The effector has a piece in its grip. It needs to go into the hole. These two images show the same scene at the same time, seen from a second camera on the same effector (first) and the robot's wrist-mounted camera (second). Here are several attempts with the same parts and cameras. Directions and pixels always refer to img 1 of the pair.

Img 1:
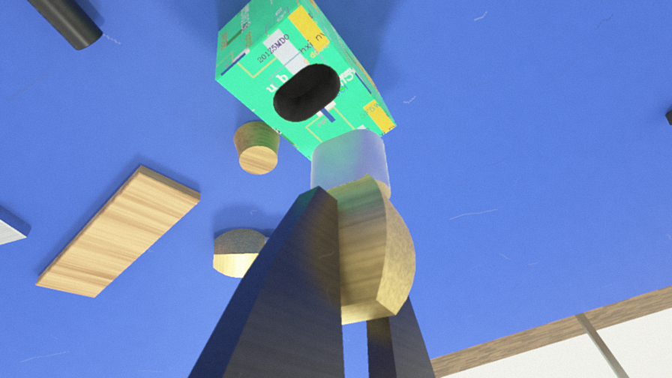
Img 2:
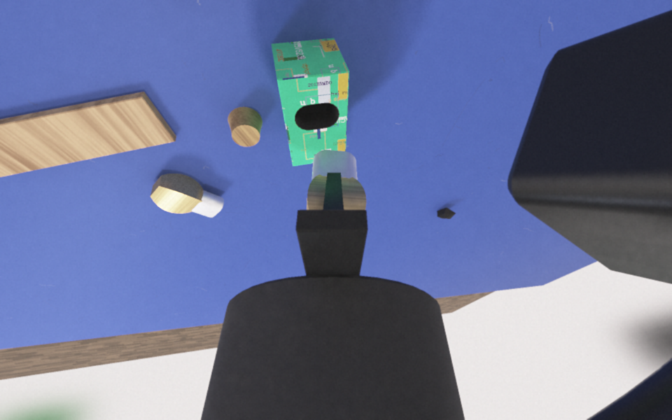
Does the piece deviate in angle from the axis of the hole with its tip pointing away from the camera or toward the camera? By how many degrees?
Toward, 3.8°
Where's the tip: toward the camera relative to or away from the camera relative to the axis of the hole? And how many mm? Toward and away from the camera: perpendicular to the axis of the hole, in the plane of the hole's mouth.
Away, 6.3 mm
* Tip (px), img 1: (347, 150)
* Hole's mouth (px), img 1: (306, 94)
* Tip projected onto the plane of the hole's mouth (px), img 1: (330, 102)

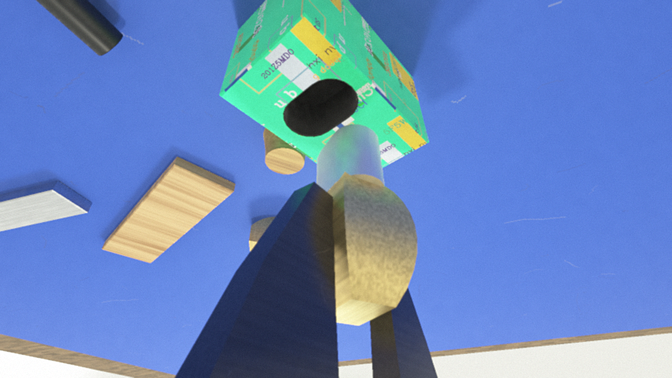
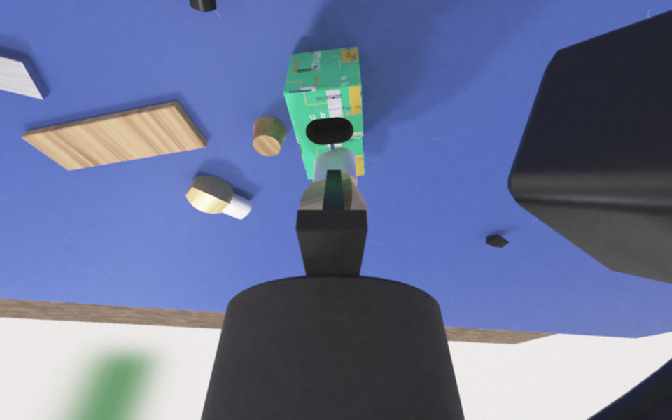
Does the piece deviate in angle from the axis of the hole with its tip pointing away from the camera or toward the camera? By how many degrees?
Toward, 0.2°
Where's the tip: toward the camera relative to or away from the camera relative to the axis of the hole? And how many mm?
Away, 7.2 mm
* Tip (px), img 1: (346, 149)
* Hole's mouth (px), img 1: (320, 110)
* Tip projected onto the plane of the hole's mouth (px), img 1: (345, 125)

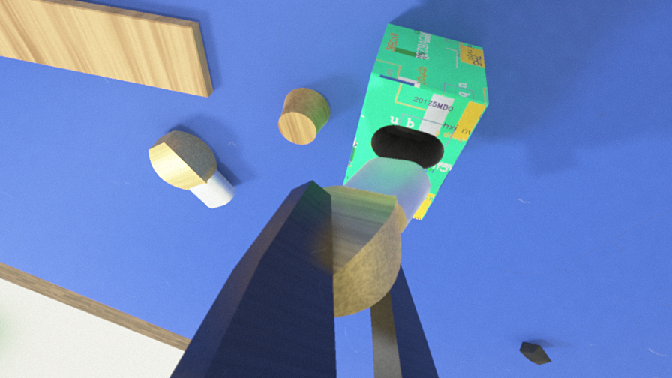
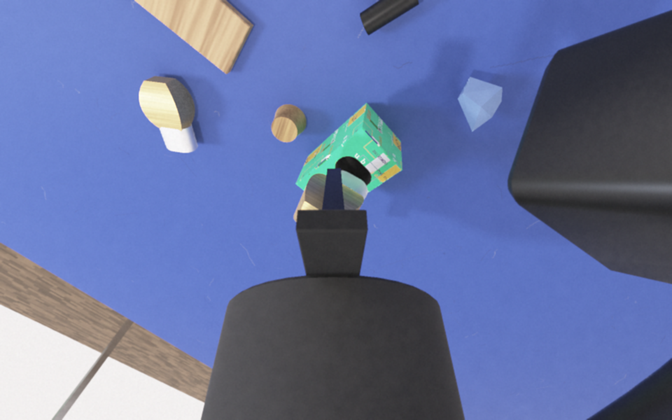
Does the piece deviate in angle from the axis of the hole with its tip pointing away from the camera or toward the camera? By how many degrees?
Away, 8.3°
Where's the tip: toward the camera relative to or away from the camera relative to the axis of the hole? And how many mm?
Toward, 1.5 mm
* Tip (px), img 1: (396, 177)
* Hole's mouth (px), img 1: (406, 148)
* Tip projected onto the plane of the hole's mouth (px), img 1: (402, 144)
